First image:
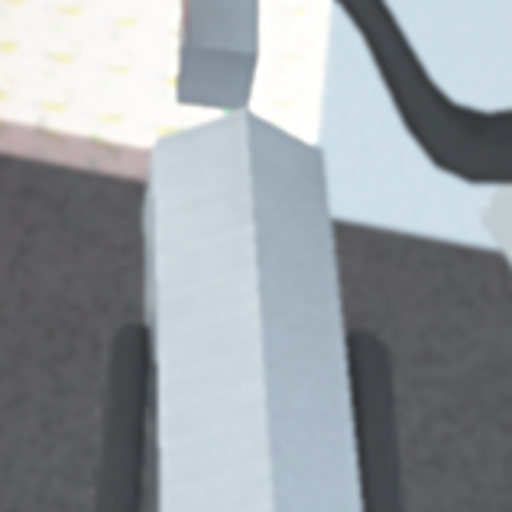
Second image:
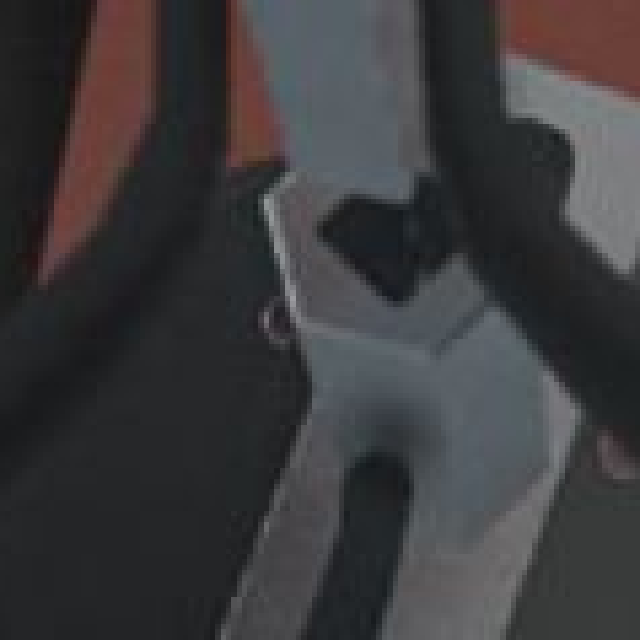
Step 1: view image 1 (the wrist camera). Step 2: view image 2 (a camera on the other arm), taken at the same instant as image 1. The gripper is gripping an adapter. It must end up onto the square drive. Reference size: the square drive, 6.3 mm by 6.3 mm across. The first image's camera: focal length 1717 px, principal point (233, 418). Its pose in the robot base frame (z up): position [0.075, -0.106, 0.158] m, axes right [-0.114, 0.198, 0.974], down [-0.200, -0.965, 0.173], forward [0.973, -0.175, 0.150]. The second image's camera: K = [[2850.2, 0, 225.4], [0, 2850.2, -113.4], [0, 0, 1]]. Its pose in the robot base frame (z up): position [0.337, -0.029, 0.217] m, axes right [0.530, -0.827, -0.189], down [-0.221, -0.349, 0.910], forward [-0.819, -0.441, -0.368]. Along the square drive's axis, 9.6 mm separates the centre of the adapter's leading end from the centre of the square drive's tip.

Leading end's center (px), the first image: (232, 176)
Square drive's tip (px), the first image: (216, 80)
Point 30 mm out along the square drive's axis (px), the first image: (207, 352)
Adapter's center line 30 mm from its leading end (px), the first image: (250, 483)
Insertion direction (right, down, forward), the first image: [0.02, -0.77, 0.63]
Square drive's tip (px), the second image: (364, 134)
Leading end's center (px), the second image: (397, 228)
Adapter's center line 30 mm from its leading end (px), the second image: (430, 402)
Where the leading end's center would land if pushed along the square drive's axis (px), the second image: (386, 171)
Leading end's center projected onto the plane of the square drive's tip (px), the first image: (234, 97)

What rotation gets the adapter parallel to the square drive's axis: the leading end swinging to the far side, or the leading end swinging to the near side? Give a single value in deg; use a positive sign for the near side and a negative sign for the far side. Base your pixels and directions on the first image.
-2

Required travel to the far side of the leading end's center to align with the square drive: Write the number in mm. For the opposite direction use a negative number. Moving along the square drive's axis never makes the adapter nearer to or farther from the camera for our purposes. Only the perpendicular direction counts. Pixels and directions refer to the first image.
-2

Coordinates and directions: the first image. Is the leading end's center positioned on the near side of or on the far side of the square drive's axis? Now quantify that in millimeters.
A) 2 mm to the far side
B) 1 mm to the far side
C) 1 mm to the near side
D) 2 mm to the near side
A

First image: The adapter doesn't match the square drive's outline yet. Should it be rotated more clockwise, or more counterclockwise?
It should be rotated more clockwise.

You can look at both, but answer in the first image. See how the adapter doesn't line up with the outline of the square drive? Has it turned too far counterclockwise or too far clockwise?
counterclockwise
